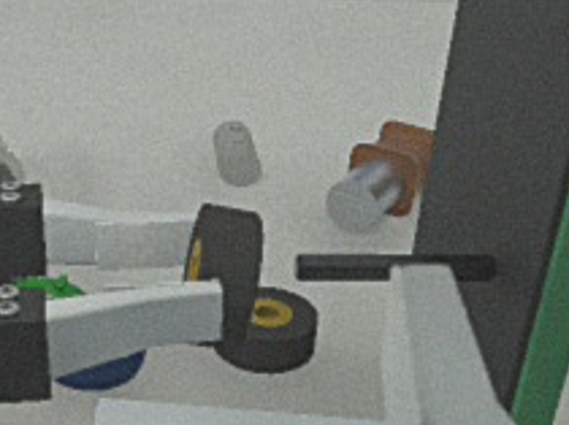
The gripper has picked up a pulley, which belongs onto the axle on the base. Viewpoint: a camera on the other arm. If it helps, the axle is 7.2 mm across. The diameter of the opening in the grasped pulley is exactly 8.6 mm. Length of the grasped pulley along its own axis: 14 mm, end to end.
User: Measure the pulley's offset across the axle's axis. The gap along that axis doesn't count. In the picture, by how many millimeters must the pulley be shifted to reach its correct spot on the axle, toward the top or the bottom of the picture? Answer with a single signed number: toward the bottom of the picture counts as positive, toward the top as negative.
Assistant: -3.9 mm
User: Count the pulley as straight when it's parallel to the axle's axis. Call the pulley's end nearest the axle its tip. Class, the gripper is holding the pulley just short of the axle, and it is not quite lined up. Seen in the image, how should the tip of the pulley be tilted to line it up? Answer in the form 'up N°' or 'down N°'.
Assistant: up 10°
